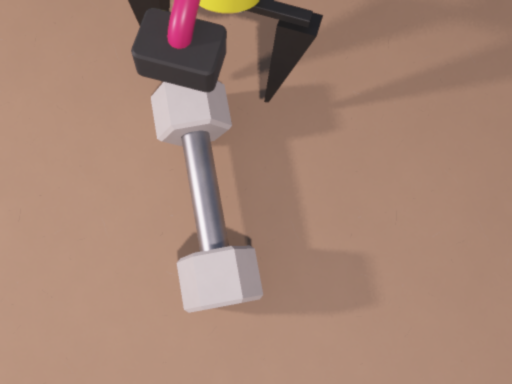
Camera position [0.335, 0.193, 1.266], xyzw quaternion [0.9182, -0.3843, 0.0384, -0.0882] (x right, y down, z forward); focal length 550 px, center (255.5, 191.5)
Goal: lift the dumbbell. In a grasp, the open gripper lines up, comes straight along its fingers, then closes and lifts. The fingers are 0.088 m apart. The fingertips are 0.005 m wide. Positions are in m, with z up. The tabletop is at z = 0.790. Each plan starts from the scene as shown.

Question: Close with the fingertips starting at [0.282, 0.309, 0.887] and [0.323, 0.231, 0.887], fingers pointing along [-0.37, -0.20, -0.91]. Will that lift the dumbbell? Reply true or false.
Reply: false

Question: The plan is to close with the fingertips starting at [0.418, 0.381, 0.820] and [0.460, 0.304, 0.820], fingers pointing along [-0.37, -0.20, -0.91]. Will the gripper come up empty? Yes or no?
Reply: Yes

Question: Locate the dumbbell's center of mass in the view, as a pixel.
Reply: [205, 192]
